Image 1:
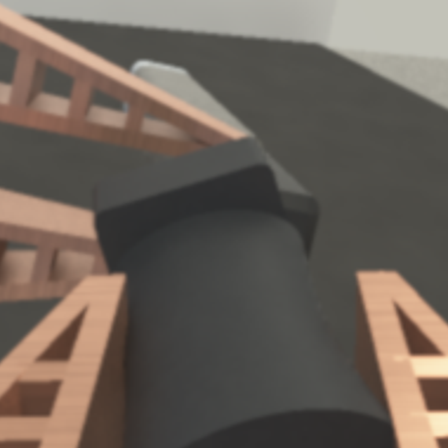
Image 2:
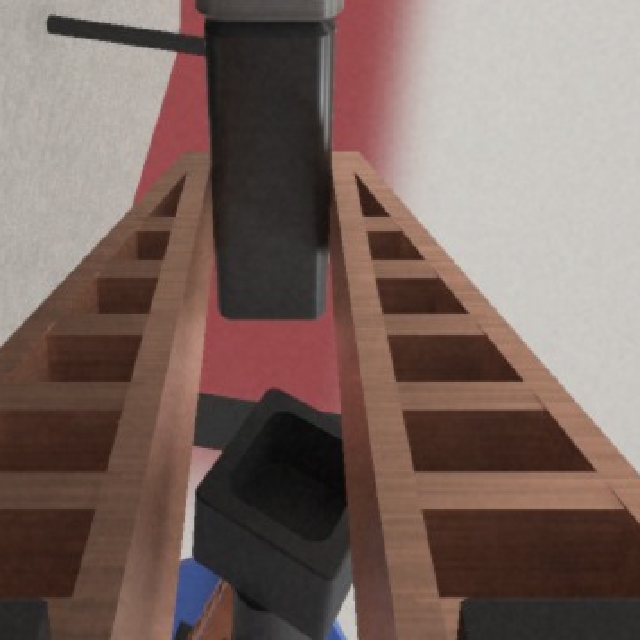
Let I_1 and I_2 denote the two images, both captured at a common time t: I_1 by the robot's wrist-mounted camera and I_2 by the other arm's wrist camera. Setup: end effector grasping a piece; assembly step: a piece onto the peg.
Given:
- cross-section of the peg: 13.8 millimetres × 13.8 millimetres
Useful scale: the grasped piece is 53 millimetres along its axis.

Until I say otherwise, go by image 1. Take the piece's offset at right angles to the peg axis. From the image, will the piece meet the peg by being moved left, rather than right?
No

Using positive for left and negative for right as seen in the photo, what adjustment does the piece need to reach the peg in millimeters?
-11.9 mm

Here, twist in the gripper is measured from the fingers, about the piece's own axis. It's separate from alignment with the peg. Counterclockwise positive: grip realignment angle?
-14.2°

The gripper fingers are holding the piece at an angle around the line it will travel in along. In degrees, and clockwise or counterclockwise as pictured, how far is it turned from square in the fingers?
14.2 degrees, counterclockwise

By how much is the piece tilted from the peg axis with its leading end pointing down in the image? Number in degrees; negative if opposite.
-4.3

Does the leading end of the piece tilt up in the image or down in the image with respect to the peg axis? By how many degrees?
up, 4.3°

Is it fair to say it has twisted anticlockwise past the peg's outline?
Yes

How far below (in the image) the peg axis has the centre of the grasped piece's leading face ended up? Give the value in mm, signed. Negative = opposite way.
-6.3

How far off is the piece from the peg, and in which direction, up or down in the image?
6.3 mm up

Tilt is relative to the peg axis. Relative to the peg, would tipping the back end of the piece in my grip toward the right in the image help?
Yes

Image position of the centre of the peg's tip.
(266, 241)

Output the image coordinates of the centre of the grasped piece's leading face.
(196, 234)

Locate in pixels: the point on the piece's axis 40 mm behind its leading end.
(240, 405)

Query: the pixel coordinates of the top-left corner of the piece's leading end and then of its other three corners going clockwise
(90, 181), (254, 132), (297, 284), (139, 333)

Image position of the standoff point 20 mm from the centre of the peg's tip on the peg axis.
(302, 288)

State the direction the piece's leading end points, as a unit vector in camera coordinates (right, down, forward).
[-0.12, -0.21, 0.97]

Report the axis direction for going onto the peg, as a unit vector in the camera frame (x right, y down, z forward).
[-0.17, -0.14, 0.97]

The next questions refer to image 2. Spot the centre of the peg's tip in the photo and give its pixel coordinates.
(272, 290)

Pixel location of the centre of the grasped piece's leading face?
(298, 471)

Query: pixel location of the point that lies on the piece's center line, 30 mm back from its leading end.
(279, 618)

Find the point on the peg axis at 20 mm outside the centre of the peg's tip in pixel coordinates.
(273, 396)

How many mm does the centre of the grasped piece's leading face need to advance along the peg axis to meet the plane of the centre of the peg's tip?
17.3 mm

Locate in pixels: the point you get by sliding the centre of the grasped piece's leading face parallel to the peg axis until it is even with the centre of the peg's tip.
(299, 374)

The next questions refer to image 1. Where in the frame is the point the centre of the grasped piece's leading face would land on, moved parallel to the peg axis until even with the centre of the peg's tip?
(177, 199)
